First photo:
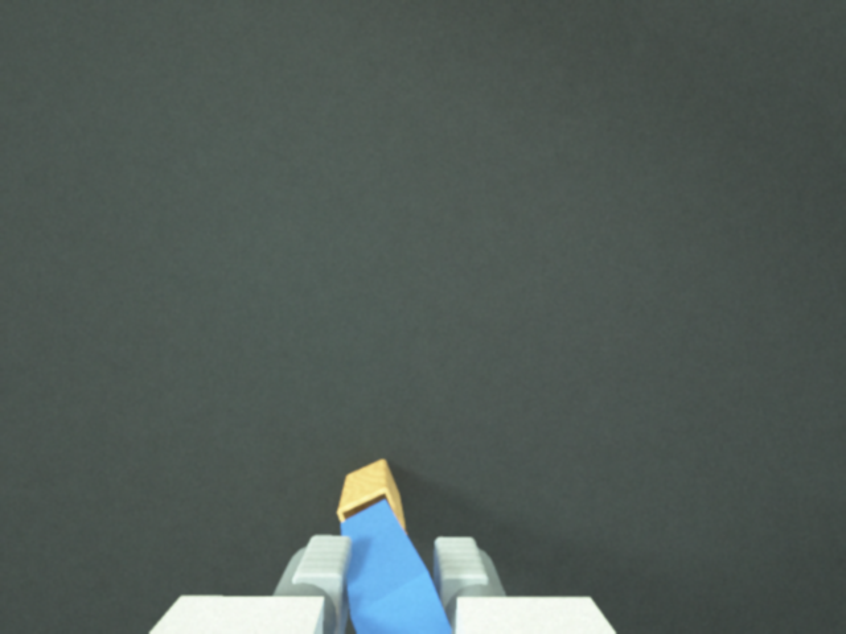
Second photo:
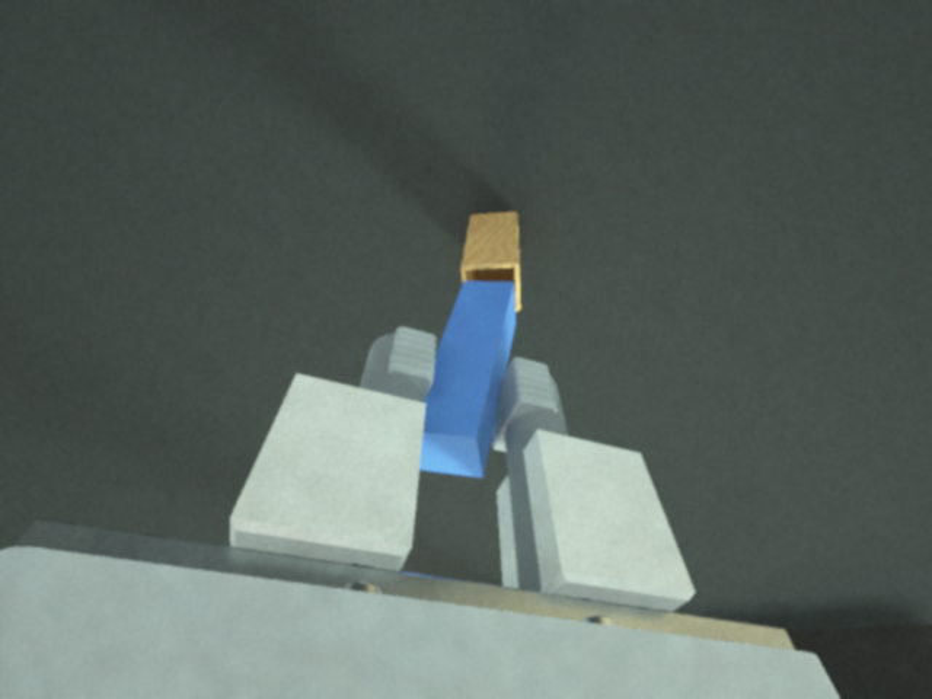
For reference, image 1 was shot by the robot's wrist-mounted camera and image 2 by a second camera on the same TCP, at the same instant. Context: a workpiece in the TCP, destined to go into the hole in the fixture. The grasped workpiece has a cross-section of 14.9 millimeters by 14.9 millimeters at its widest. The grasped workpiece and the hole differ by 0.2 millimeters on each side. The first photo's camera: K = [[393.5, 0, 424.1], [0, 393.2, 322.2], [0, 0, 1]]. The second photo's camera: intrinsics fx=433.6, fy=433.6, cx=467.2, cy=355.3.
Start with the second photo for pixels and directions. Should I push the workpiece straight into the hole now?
No. Swing the workpiece's rear end 8 deg to the right and 4 deg nearer to the camera, pivoting on its tip. Then slide it straight in.
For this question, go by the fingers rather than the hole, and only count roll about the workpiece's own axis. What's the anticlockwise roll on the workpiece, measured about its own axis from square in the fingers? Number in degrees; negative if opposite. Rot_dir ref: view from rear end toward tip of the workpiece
26
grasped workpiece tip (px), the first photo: [372, 533]
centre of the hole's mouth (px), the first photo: [372, 524]
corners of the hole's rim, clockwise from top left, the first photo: [341, 512], [385, 492], [402, 535], [359, 556]
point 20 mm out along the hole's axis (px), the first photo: [372, 553]
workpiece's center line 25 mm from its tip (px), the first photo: [383, 565]
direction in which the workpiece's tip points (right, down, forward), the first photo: [-0.23, 0.19, 0.95]
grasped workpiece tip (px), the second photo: [490, 302]
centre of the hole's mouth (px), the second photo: [491, 289]
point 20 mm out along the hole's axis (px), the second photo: [488, 327]
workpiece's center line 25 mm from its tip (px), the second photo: [474, 358]
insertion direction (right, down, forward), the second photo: [0.08, -0.65, 0.75]
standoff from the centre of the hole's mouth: 7.1 mm
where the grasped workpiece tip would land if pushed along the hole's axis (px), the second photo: [491, 289]
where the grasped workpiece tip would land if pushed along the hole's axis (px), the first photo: [372, 524]
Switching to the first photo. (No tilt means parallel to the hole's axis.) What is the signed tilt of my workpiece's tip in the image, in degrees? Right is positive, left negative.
-6°
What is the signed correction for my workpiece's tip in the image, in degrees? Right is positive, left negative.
6°
